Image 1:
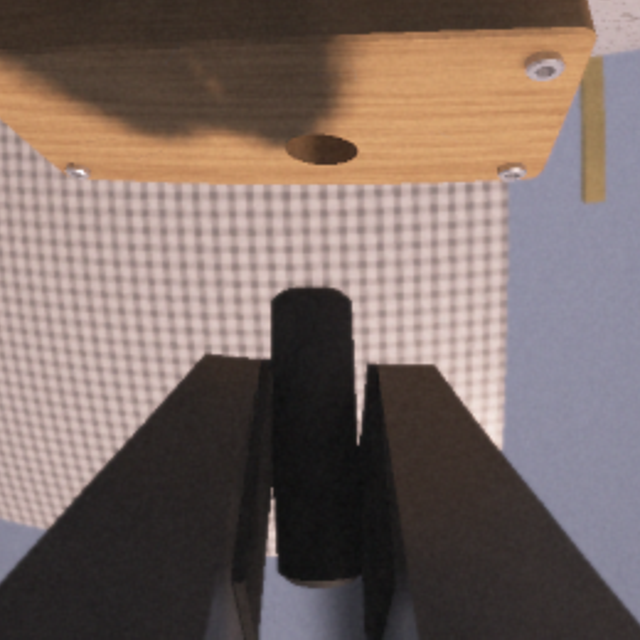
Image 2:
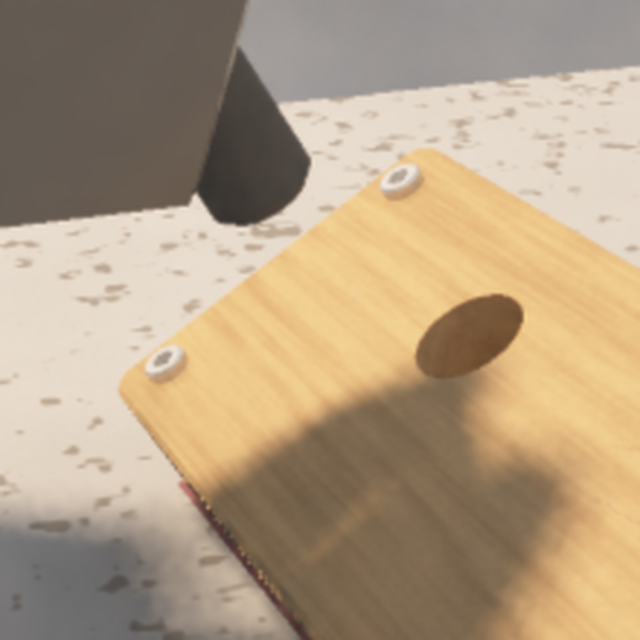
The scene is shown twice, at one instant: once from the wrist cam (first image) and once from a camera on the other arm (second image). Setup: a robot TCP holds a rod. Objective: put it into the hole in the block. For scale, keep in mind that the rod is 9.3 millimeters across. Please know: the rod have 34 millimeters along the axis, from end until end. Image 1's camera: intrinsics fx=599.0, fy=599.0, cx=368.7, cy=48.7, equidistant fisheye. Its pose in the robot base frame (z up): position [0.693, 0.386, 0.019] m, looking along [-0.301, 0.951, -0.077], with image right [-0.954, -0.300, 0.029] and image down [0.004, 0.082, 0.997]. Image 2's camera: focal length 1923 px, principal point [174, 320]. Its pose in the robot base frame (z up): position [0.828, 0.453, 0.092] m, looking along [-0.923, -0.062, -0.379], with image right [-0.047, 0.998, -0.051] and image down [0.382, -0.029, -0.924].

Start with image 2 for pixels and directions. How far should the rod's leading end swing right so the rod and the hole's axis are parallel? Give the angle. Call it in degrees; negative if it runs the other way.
0
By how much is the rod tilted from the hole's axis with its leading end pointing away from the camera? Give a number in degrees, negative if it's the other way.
-4
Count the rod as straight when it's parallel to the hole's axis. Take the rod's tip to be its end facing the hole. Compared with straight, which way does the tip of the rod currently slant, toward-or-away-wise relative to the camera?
Toward the camera
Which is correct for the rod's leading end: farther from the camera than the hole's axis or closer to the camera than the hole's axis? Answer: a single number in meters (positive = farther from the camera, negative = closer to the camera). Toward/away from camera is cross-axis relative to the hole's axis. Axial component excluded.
-0.0003
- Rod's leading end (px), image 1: [311, 292]
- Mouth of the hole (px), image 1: [321, 150]
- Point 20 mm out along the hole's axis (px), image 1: [313, 290]
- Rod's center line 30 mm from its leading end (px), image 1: [320, 548]
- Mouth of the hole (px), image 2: [468, 335]
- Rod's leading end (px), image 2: [269, 199]
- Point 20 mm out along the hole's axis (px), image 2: [359, 161]
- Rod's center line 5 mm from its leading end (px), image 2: [237, 151]
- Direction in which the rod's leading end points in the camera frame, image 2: [0.53, 0.74, 0.42]
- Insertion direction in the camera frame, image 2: [0.52, 0.71, 0.47]
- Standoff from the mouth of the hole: 0.0218 m
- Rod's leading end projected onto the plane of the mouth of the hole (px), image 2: [392, 386]
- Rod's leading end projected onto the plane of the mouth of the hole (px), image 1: [320, 125]
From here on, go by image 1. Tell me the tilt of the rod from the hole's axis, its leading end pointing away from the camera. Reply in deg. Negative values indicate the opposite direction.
0
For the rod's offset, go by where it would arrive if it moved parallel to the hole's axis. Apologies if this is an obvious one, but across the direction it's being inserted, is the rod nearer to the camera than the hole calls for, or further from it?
nearer
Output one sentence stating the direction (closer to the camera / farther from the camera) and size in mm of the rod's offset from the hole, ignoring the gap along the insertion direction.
The rod is 7.8 mm closer to the camera.
